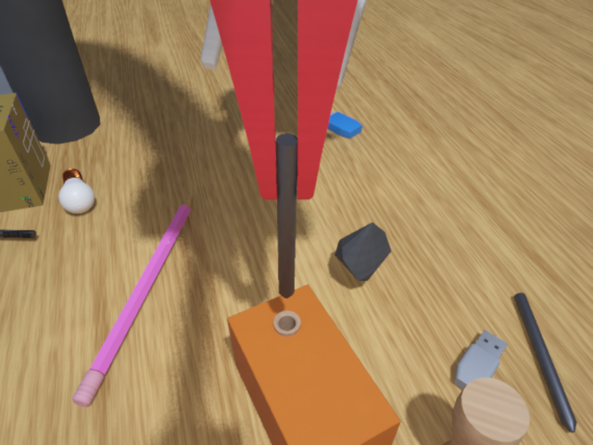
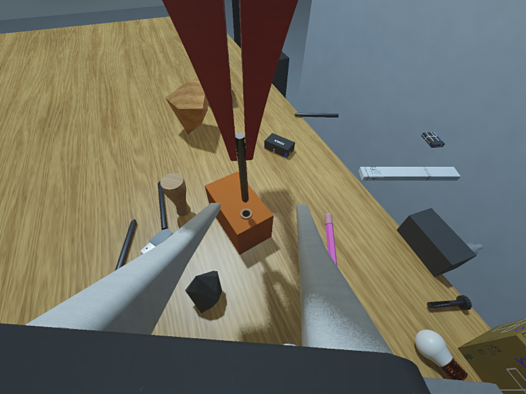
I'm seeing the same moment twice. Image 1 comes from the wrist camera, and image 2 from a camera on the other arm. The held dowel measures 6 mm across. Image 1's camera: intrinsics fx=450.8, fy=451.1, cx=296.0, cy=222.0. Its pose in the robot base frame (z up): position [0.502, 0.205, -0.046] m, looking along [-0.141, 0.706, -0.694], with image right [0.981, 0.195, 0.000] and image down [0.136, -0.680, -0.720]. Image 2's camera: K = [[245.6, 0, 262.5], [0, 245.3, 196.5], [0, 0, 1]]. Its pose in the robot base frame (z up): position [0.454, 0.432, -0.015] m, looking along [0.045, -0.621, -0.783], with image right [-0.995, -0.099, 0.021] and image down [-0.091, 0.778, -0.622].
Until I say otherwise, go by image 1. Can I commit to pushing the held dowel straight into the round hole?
Yes. It's lined up and straight, so push it straight in.
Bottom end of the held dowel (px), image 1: [286, 296]
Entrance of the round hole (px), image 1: [287, 322]
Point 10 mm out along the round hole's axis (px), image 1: [286, 307]
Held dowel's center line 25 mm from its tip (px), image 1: [286, 252]
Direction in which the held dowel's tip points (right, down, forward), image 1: [-0.02, 0.72, 0.69]
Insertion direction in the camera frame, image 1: [0.00, 0.72, 0.69]
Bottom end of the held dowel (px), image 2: [245, 201]
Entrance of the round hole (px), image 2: [246, 213]
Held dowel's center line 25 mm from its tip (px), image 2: [243, 182]
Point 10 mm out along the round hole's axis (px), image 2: [245, 206]
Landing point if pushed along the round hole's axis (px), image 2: [246, 213]
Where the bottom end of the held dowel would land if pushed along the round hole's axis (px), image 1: [287, 322]
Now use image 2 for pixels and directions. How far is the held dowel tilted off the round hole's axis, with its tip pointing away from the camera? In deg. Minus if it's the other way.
0.0
